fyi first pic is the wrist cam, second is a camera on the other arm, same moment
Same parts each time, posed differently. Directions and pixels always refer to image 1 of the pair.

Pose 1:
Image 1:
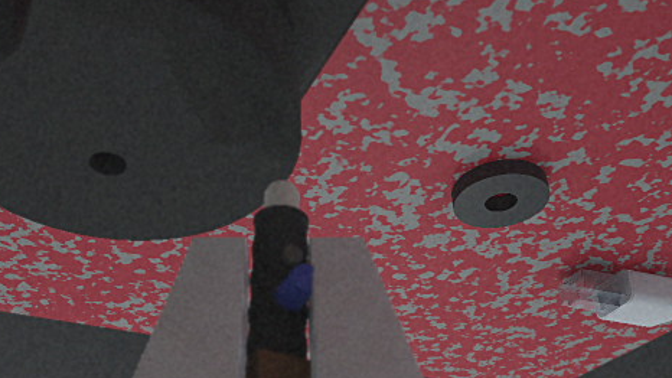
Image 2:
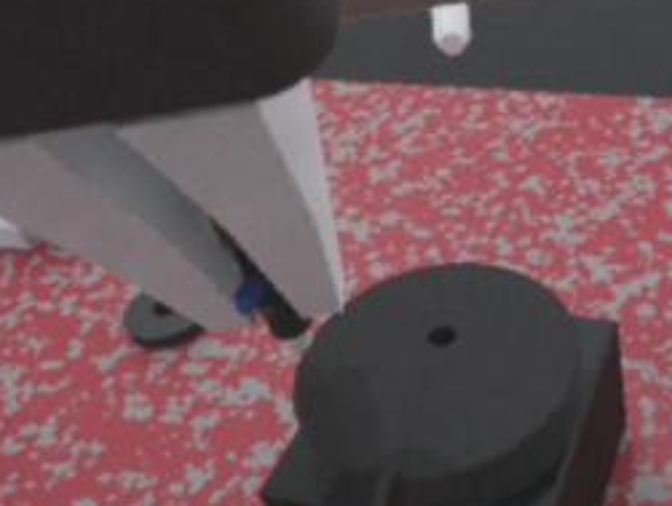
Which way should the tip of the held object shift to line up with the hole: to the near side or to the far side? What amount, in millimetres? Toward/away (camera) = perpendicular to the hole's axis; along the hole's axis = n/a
4 mm to the far side
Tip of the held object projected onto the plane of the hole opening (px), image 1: (282, 159)

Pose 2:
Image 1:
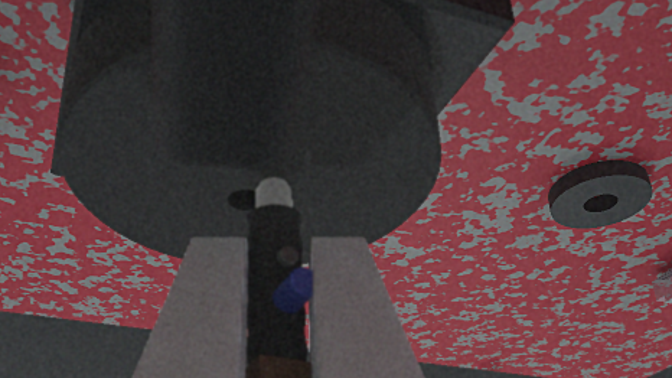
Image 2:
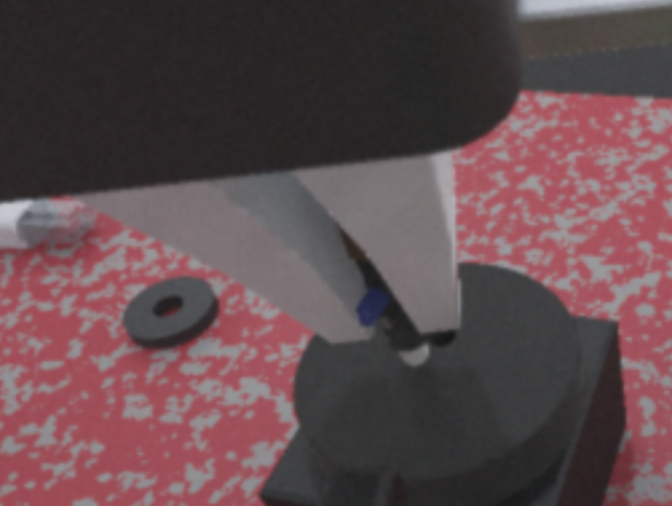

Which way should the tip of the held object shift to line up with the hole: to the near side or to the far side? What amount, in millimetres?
6 mm to the far side
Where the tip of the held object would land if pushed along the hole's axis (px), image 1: (273, 174)

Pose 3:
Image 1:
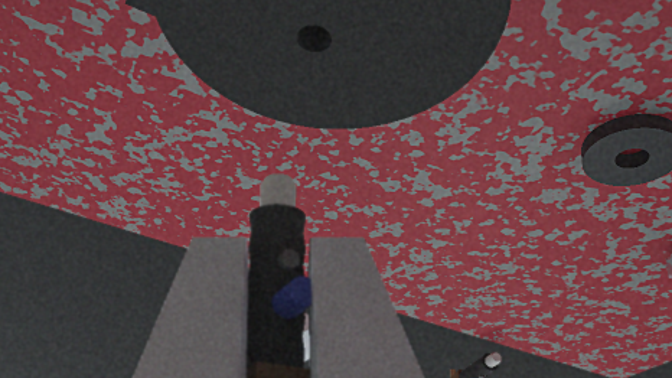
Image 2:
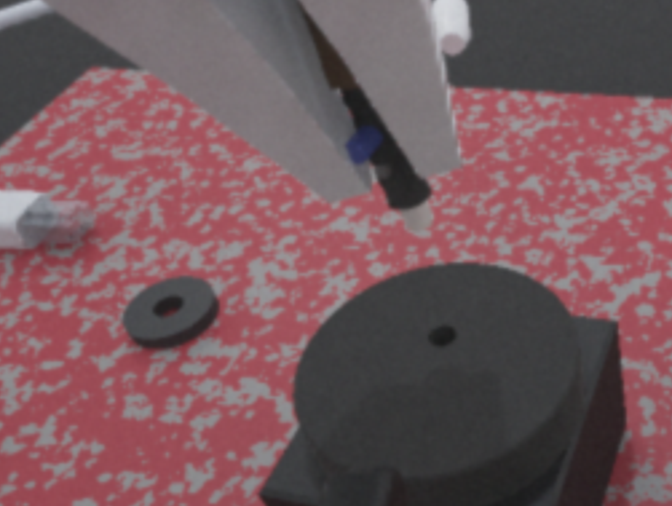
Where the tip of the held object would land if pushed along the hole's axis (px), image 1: (301, 37)

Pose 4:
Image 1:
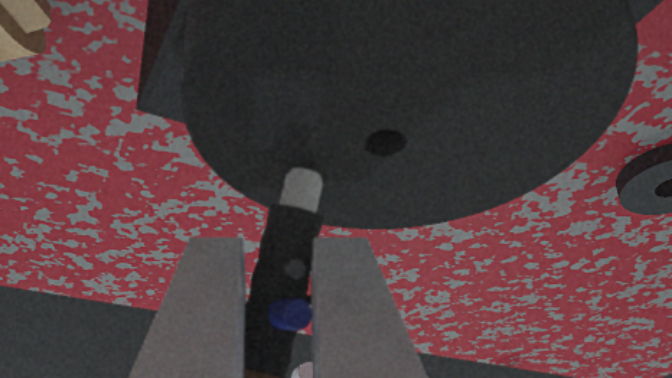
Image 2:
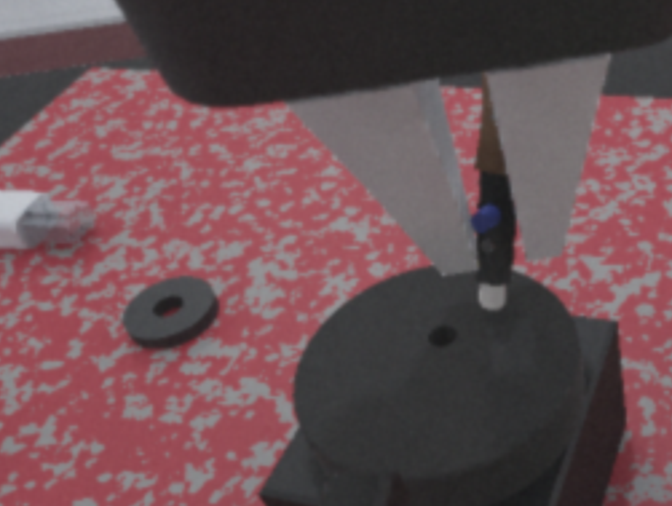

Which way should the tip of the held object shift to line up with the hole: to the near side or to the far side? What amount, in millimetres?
4 mm to the near side
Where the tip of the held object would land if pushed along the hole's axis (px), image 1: (305, 167)

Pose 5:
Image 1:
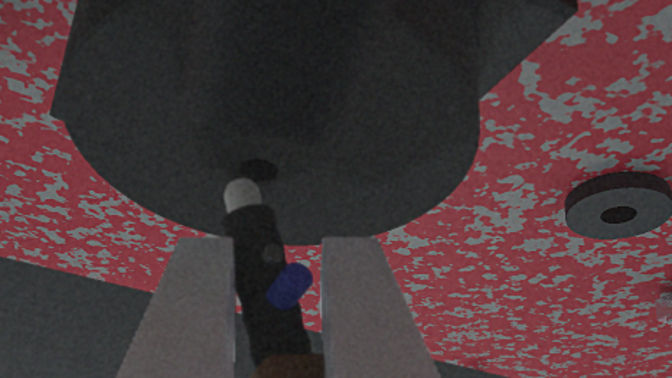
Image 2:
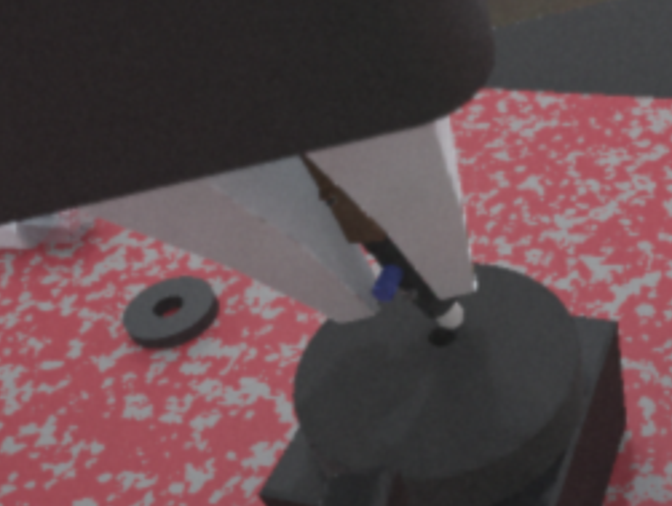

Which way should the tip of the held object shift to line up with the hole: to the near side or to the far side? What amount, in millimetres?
3 mm to the near side
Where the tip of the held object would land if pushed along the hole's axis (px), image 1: (241, 179)

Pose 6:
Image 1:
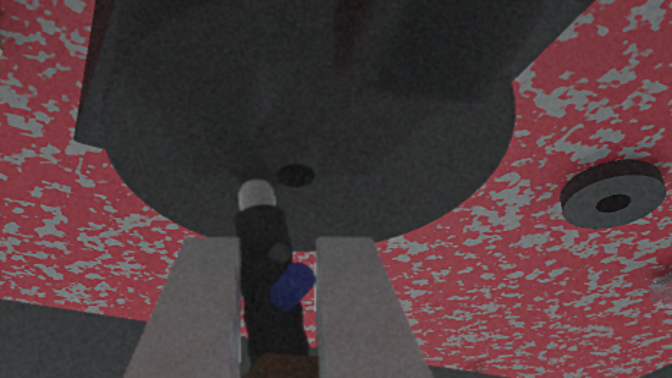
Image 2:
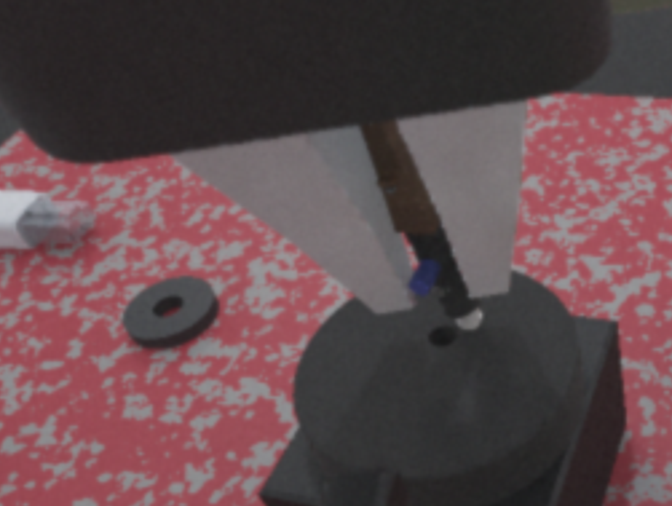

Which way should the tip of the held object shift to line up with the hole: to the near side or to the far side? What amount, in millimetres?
2 mm to the near side
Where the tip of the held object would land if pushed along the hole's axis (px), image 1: (255, 182)
